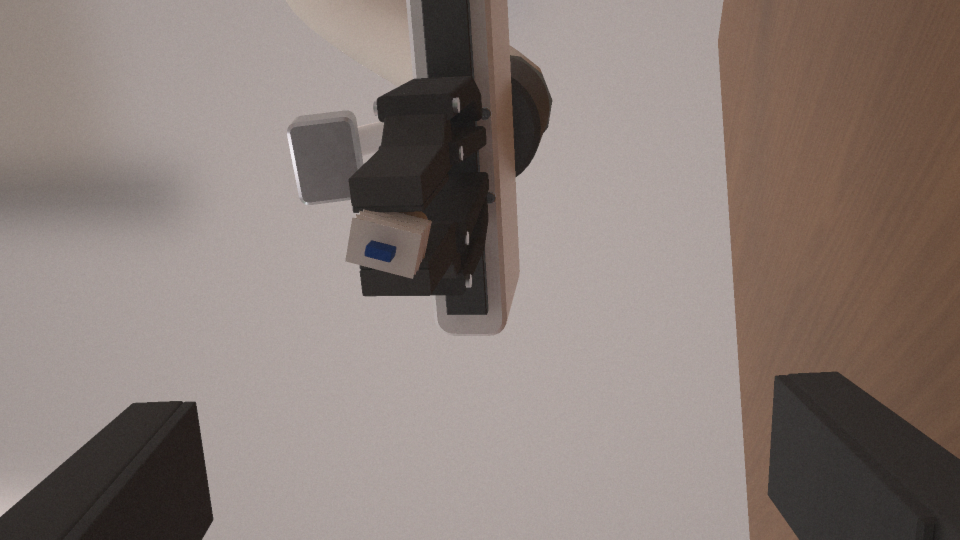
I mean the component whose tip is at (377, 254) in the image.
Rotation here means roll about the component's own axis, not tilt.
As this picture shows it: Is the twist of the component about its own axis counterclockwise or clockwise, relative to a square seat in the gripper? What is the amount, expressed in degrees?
clockwise, 16°
